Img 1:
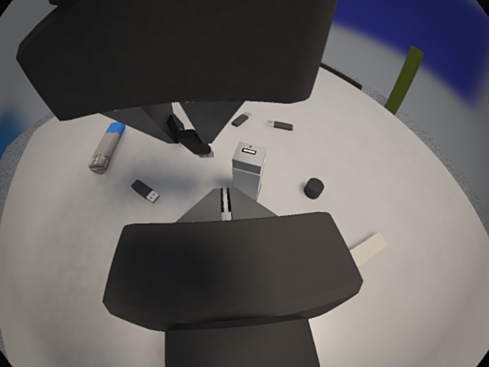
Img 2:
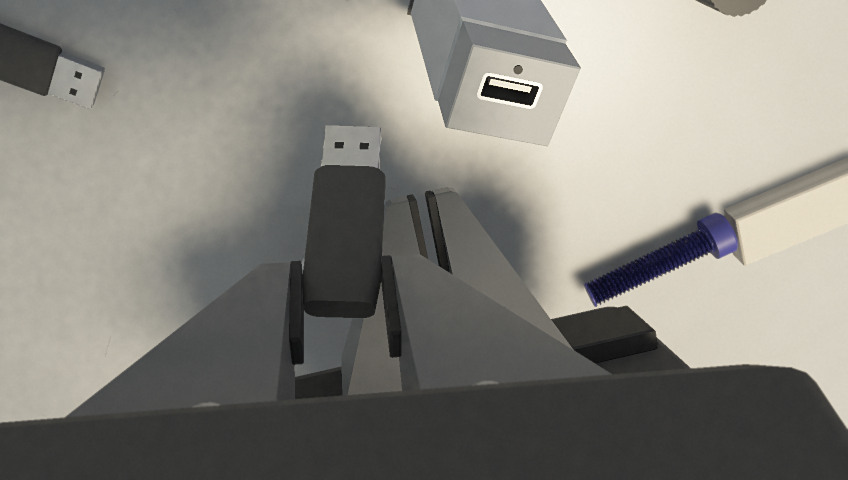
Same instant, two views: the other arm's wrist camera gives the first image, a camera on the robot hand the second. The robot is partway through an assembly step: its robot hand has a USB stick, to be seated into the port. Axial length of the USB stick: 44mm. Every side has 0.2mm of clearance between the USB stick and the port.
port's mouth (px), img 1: (248, 151)
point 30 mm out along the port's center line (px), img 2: (542, 164)
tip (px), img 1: (207, 155)
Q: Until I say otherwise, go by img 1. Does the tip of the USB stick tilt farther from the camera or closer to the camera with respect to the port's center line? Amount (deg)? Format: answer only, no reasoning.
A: 17° farther
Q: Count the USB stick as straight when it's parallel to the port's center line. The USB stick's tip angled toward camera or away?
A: away
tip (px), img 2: (353, 132)
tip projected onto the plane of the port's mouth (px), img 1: (207, 156)
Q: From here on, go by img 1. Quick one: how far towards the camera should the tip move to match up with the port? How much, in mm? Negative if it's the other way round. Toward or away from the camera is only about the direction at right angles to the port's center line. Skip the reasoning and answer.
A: -1
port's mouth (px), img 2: (509, 91)
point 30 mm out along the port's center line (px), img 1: (250, 126)
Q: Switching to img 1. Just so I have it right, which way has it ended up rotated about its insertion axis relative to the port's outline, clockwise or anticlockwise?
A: Anticlockwise
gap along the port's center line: 2 mm
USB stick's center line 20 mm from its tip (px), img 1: (198, 147)
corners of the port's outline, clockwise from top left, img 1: (242, 147), (256, 150), (255, 155), (241, 151)
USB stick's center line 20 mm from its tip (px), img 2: (347, 206)
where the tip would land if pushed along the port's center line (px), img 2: (353, 126)
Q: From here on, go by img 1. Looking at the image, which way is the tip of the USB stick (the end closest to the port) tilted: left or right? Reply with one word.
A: right
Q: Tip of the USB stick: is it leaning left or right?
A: Right.
